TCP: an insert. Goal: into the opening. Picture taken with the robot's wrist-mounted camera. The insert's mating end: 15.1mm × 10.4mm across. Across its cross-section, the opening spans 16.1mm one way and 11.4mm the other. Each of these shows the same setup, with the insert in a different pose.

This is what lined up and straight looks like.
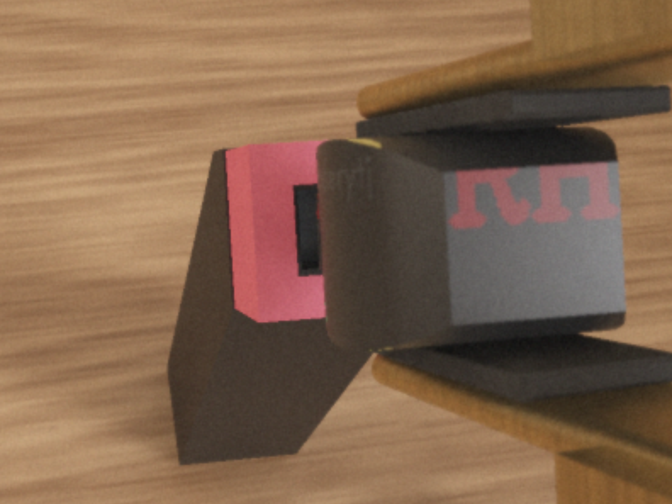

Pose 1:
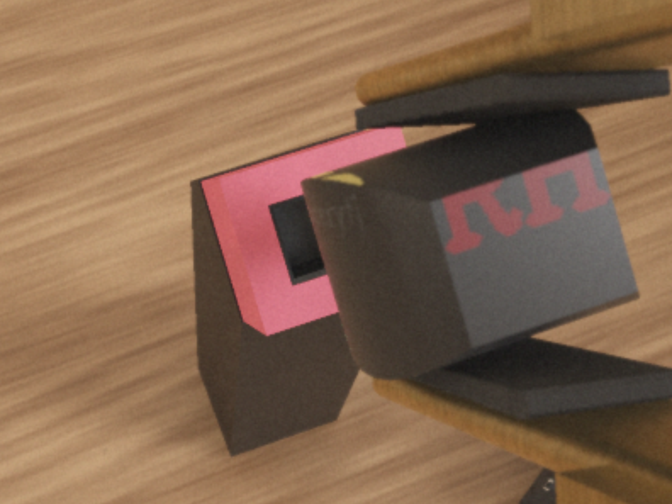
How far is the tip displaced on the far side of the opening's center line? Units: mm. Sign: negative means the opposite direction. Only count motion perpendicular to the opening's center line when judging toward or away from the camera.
0.0
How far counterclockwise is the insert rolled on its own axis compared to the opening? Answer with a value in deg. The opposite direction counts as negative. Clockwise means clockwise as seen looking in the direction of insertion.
0
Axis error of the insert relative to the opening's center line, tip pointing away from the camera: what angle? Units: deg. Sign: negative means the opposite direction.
0
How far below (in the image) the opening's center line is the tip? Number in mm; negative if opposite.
-0.2
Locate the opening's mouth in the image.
(333, 228)

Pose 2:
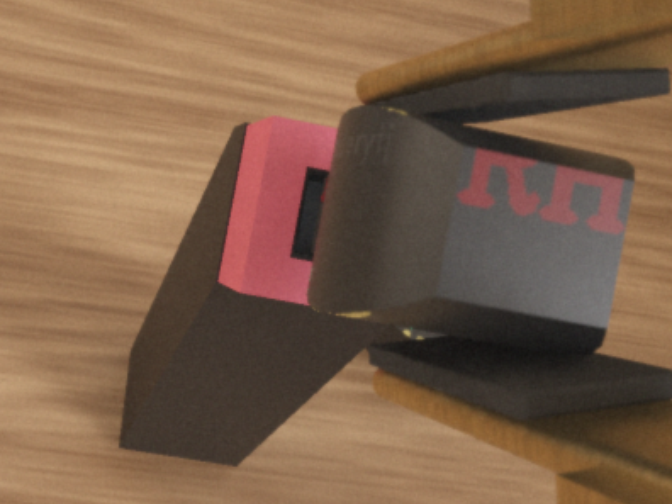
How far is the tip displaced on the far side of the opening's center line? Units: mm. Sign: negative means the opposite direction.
0.0
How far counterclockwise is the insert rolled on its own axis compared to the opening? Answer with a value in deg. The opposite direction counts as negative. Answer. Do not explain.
0
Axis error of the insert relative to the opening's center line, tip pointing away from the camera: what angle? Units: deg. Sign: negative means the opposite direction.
0
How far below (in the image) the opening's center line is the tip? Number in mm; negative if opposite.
0.1
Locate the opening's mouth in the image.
(358, 223)

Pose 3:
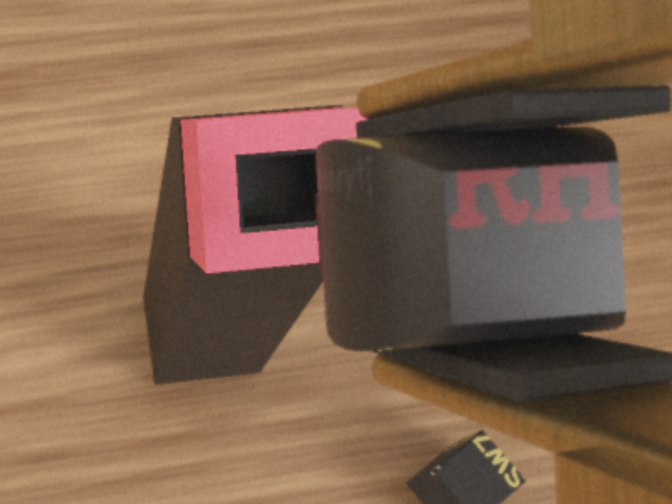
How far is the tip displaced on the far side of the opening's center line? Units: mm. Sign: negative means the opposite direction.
4.8
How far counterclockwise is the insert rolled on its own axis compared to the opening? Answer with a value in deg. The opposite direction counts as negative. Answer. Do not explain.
-1
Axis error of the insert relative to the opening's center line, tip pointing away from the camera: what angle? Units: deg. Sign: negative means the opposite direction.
2
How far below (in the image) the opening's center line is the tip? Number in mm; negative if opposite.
2.0
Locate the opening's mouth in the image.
(290, 189)

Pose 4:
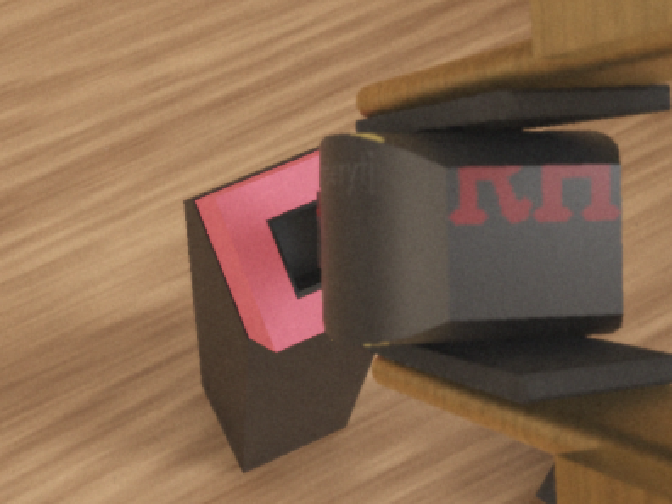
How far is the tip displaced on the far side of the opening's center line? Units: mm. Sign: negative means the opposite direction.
0.1
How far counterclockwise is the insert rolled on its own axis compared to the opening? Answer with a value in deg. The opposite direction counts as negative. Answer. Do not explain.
-20
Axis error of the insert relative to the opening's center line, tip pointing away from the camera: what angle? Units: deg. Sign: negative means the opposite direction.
1
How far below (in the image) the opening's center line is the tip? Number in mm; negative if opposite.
-1.8
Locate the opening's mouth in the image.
(334, 238)

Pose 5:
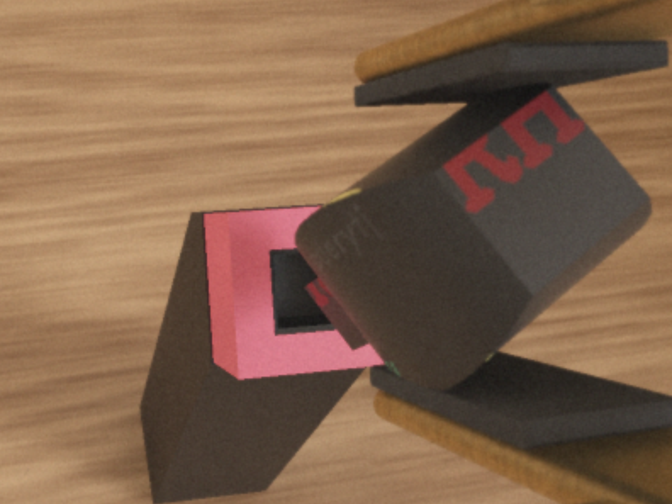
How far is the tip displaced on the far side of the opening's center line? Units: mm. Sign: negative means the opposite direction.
-0.3
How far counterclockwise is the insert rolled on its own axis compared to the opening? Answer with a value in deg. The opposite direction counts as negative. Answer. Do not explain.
30
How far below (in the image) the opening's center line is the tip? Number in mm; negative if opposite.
0.1
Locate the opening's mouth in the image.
(327, 288)
